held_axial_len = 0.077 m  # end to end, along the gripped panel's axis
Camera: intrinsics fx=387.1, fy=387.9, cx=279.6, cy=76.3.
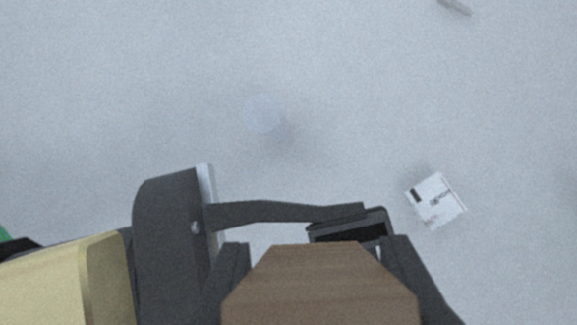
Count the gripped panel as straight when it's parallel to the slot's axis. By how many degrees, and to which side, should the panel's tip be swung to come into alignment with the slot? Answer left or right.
7 degrees, right
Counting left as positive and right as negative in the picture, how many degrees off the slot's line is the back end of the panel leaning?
-7°
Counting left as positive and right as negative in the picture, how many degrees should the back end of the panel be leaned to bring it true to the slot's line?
7°
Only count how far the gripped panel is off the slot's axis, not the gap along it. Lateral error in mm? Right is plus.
-11 mm
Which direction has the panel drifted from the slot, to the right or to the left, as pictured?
It has drifted to the left.
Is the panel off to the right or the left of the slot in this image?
The left
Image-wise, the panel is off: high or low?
Low
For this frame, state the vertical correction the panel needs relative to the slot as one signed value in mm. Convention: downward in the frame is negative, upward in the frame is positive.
+2 mm
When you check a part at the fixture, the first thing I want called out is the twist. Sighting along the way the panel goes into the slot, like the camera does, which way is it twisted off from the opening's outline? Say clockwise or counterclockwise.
clockwise
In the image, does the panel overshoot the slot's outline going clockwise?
Yes.
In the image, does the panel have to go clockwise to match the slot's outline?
No.
